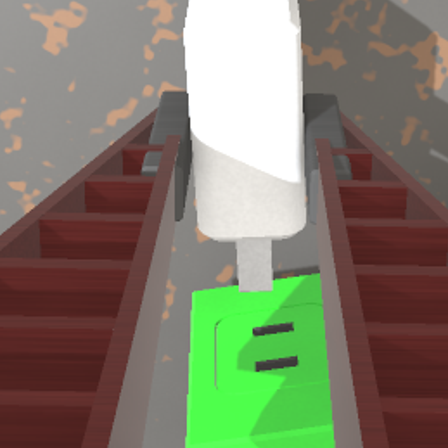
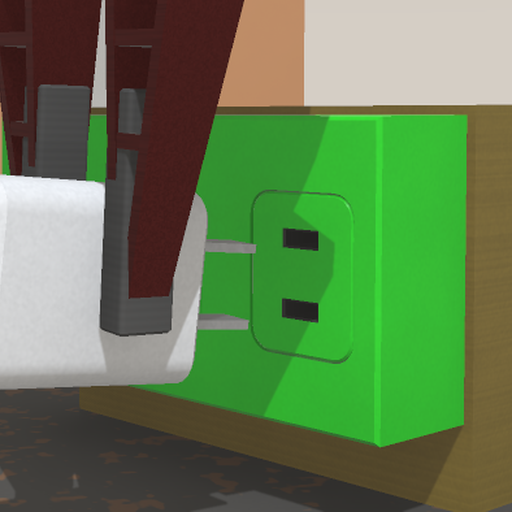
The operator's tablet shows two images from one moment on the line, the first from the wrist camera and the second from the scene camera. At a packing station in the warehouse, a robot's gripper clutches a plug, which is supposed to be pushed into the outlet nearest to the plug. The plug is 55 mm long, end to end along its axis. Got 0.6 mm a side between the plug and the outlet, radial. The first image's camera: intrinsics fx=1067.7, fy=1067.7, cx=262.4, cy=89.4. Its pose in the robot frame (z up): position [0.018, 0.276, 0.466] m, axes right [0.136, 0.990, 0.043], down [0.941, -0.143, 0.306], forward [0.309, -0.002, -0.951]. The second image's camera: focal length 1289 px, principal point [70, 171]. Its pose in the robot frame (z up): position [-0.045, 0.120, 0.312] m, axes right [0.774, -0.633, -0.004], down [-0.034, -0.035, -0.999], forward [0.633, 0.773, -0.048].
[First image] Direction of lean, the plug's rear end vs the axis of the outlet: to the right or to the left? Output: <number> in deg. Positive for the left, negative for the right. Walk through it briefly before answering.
Tip at [255, 271]
50 mm back along its center line: [243, 26]
If it were straight, that would be at [217, 21]
The difference has a component of 25.4 px to the right
At about 5.7 px/mm, that's 25.4 / 5.7 = 4.5 mm
Its rear end leans asin(4.5 / 50) = 5° that way, so its tip points to the left
=> -5
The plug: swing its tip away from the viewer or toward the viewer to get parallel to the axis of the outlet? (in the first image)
toward
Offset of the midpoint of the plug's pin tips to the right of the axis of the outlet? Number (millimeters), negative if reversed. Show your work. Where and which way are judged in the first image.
Tip at [255, 271], outlet at [274, 346]
Gap along the axis ≈ 16.7 mm
Pushed straight in, it lands at [267, 347]
Its miss has a component of 7.2 px to the left
Scale that way ≈ 5.08 px/mm
Offset = 7.2 / 5.08 = 1.4 mm
=> -1.4
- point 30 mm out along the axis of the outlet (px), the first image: [253, 207]
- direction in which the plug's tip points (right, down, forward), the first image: [0.04, 0.92, 0.40]
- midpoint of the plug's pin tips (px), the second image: [241, 284]
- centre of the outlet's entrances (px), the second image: [300, 274]
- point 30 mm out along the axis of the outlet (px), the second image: [178, 290]
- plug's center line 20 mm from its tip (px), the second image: [147, 282]
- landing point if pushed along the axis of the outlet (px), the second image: [306, 275]
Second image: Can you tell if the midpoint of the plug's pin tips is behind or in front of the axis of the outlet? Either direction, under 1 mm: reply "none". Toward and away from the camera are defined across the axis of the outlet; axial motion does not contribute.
in front
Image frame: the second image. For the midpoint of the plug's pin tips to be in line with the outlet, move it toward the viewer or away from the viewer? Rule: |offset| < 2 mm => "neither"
neither
